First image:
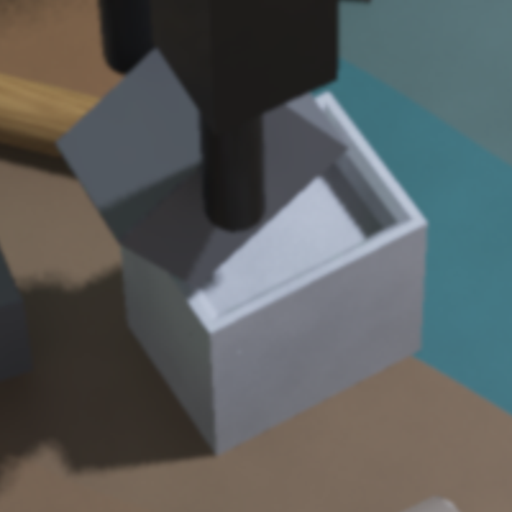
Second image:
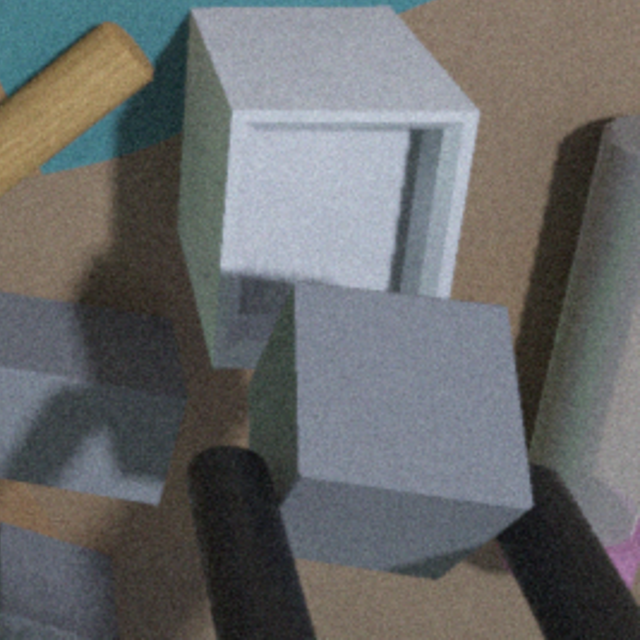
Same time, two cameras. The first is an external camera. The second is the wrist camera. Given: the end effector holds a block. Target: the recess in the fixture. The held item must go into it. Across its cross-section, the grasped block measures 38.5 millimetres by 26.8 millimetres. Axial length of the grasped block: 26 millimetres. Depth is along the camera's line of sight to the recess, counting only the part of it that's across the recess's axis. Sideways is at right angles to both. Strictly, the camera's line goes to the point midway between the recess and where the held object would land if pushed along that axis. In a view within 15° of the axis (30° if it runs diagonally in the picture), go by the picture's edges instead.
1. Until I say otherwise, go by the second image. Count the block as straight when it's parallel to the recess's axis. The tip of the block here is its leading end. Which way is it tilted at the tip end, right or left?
right
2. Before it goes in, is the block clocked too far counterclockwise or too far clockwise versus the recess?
clockwise
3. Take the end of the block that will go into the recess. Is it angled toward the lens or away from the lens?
Toward the lens
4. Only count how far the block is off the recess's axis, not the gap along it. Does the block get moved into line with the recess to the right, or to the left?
right
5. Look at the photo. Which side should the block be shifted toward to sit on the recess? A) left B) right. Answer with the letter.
B
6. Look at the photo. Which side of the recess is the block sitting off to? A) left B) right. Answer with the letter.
A
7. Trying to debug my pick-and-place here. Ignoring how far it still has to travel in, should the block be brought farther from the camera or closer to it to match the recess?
Closer
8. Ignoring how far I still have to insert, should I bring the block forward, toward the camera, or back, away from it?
I should bring it forward.
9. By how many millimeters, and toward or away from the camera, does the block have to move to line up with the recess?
6 mm toward the camera.
